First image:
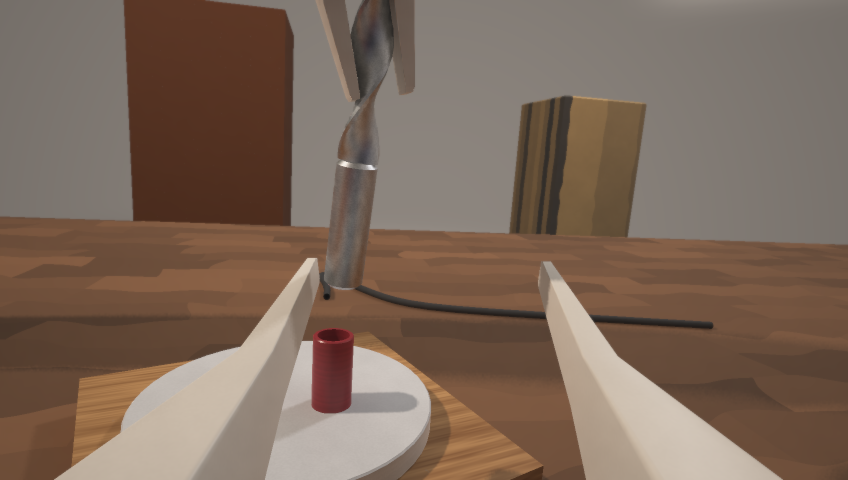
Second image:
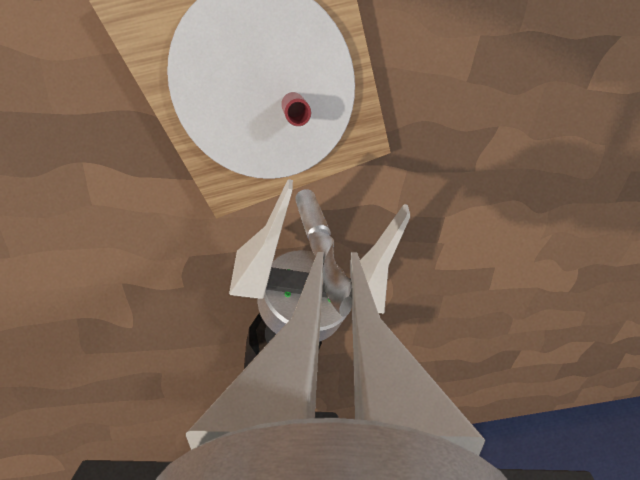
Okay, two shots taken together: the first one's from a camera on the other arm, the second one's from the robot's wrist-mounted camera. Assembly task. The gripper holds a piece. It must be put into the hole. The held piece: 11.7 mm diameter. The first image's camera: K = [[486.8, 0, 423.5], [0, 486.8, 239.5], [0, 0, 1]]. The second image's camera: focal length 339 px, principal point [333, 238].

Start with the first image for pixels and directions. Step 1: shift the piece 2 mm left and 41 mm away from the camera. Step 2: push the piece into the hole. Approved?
No. Swing the piece's rear end 4° left and 7° away from the camera, pivoting on its leading end. Then make that move, and slide it straight in.
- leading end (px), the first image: [342, 283]
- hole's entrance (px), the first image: [333, 335]
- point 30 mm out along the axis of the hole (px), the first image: [336, 261]
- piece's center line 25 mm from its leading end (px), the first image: [352, 204]
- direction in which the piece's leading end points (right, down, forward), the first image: [-0.16, 0.94, 0.29]
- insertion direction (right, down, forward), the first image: [-0.07, 0.98, 0.18]
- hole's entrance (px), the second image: [298, 112]
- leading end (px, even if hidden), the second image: [304, 197]
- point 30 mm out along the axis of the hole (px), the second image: [304, 123]
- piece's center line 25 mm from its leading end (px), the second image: [314, 221]
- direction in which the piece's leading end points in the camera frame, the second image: [-0.26, -0.60, 0.75]
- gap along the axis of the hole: 33 mm
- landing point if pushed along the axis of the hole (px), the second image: [298, 177]
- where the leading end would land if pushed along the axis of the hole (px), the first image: [339, 383]
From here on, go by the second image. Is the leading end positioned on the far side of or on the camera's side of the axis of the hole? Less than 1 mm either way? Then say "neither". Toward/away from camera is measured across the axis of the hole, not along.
far side
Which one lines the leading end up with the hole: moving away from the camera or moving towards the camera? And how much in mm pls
38 mm towards
